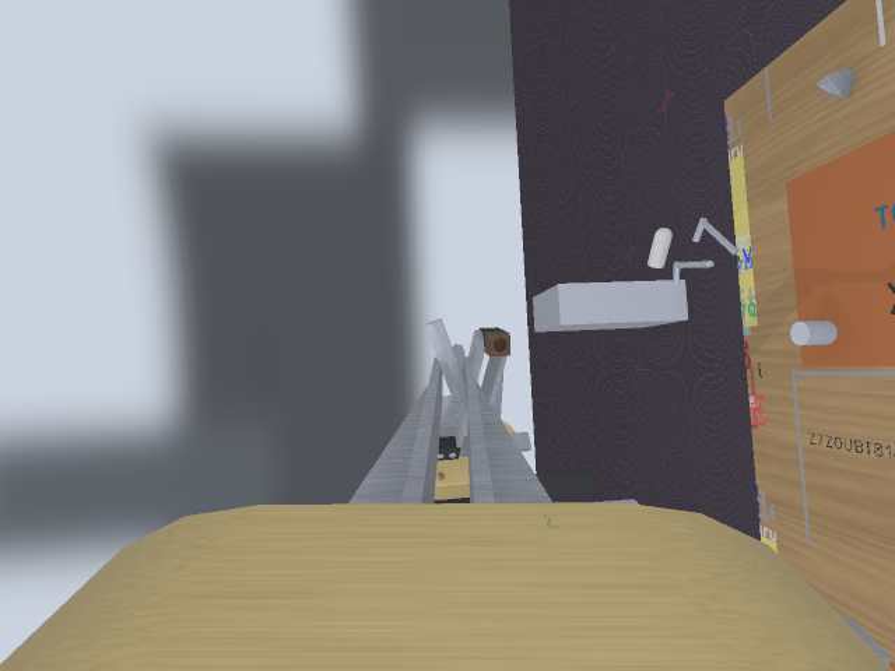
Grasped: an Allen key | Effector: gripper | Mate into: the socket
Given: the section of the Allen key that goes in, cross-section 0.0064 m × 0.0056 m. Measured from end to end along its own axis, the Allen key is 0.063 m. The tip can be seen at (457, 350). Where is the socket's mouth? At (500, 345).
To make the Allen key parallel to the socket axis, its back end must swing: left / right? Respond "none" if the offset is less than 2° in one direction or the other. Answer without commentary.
Right

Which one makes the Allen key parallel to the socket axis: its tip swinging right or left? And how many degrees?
10° left

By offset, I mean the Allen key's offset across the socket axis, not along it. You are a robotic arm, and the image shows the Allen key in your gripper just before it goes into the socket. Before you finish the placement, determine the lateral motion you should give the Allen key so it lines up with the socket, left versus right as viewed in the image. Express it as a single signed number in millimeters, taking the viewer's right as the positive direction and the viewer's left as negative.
+19.6 mm

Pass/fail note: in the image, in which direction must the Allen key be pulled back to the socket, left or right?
Right

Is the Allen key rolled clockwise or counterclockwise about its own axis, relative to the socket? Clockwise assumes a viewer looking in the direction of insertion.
Counterclockwise

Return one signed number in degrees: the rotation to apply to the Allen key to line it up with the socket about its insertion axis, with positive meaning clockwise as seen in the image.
19

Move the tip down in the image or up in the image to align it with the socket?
Up
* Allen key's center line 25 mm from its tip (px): (456, 361)
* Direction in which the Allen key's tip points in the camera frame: [0.03, -0.14, 0.99]
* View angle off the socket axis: 17°
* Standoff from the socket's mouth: 0.6 mm
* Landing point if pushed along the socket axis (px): (457, 350)
